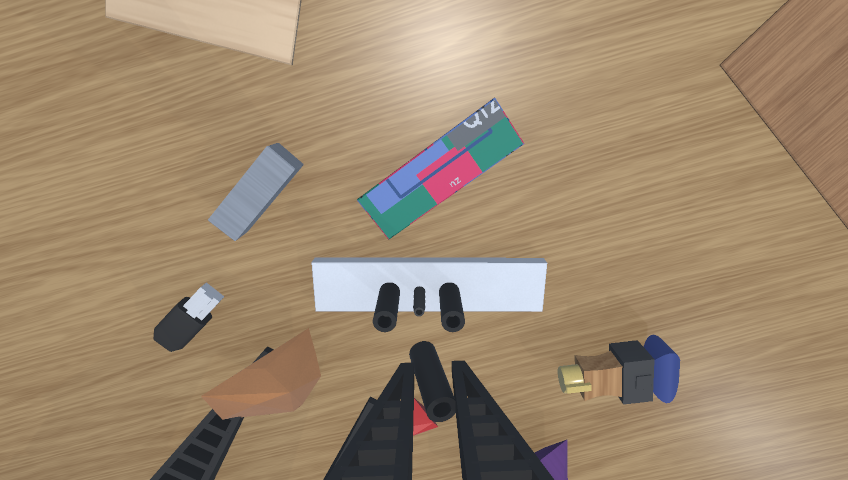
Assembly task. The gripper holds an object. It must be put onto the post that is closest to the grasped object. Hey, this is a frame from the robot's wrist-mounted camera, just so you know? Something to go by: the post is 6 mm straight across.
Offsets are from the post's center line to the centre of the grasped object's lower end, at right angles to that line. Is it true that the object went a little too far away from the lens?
Yes
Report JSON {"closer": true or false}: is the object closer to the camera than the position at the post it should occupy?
{"closer": false}
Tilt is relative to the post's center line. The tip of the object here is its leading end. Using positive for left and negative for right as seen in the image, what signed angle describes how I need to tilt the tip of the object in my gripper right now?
-12.3°
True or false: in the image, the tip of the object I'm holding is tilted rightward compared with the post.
False
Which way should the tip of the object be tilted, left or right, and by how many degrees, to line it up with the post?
Right, 12.3 degrees
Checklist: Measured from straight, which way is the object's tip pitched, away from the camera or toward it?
The tip is pitched 4.6° toward the camera.
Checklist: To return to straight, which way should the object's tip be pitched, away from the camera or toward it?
The tip should be pitched 4.6° away from the camera.
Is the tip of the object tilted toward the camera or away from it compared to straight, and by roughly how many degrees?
Toward the camera, 4.6°
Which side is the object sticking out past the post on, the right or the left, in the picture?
right
